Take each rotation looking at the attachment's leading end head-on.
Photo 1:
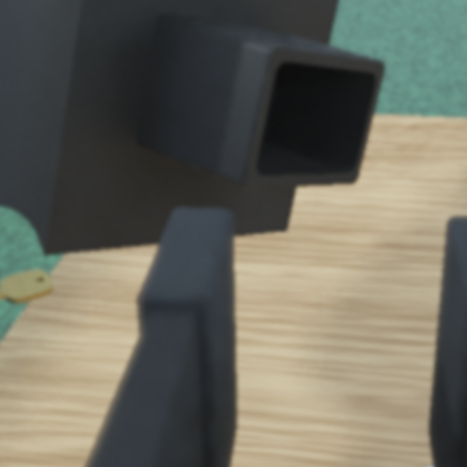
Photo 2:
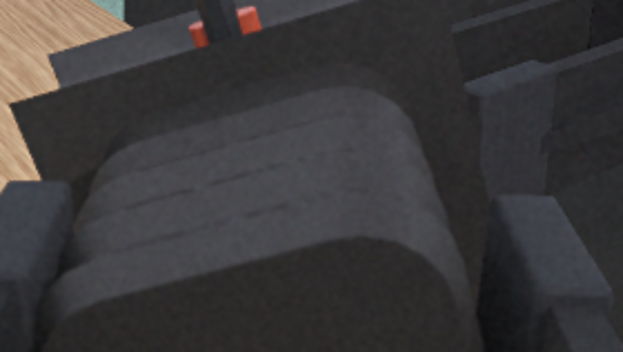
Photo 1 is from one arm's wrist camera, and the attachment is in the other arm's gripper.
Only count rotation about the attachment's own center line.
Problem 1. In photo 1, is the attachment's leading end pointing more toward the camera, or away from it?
toward
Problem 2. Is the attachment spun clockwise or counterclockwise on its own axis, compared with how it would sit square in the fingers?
clockwise
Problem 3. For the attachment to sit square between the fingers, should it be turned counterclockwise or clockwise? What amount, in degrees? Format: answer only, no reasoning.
18.2° counterclockwise
